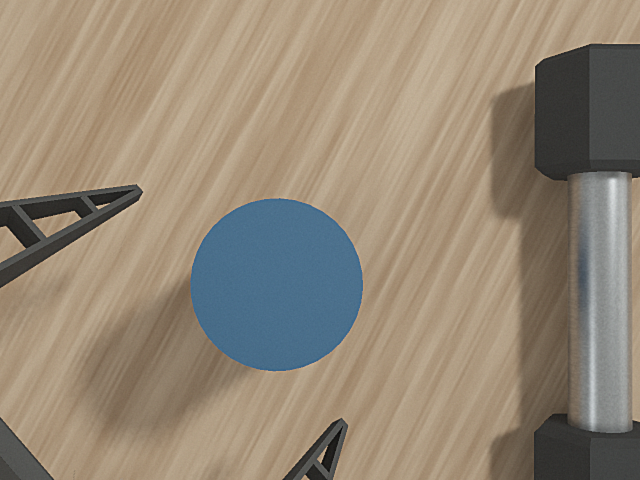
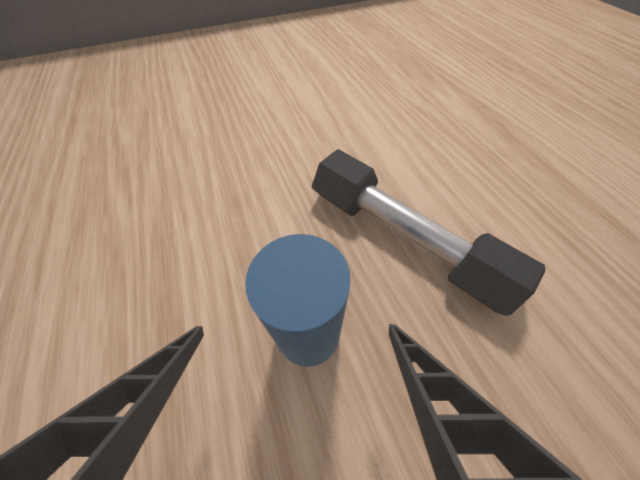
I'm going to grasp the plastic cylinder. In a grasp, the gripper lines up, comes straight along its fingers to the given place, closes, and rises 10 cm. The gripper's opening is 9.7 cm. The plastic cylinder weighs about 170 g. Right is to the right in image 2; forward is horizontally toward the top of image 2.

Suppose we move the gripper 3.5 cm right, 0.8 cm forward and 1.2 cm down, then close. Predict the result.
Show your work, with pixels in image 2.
Open fingertips: [274, 321] and [443, 319]
Their height above the table: 6.0 cm
Way in: a finger hits the plastic cylinder at [269, 333].
Answer: A finger hits the plastic cylinder on the way in.
